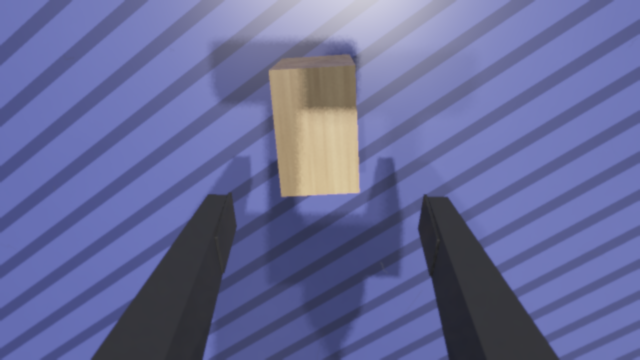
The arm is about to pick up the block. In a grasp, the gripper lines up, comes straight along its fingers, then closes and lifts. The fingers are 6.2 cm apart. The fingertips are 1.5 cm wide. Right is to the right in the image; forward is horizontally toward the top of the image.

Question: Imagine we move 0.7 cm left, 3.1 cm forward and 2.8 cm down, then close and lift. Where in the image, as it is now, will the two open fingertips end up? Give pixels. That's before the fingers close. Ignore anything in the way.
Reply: (225, 102) and (393, 103)

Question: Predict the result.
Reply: It's held firmly, and lifts cleanly.
